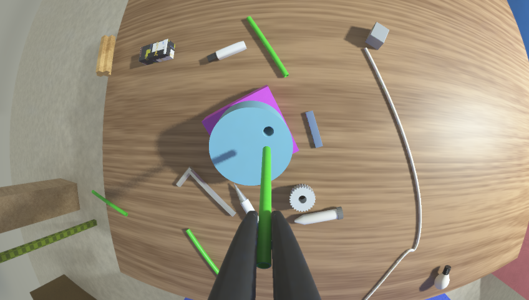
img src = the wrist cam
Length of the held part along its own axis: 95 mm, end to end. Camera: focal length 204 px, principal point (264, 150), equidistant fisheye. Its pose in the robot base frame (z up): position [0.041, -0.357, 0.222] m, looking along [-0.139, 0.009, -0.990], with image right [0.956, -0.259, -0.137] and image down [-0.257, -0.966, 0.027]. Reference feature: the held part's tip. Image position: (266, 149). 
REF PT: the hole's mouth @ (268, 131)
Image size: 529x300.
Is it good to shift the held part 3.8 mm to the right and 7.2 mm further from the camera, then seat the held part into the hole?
No. That move goes the wrong way. Tilt the held part's back end 5° to the right and 6° nearer to the camera, pivoting on its leading end. Move the held part 3.8 mm to the right and 7.2 mm nearer to the camera. Then slide it straight in.
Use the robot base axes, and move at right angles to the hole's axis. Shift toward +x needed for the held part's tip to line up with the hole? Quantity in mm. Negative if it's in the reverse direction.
4.6
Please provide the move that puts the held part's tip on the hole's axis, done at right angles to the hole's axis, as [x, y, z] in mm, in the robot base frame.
[4.6, 6.3, 2.3]
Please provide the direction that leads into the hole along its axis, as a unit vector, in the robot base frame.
[-0.07, 0.39, -0.92]
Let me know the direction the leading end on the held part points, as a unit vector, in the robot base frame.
[0.03, 0.48, -0.88]
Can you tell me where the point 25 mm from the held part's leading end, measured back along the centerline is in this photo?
(266, 168)
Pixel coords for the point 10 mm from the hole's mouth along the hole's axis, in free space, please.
(269, 135)
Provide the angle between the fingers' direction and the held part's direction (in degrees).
12
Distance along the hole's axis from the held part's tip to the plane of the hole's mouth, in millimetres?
Unclear at this size: roughly 12 to 30 mm. A closer look would help.
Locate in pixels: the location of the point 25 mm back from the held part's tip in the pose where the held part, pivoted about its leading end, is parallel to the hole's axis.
(268, 164)
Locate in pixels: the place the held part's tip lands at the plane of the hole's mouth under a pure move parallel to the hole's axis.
(265, 140)
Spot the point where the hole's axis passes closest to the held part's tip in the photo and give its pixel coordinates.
(270, 140)
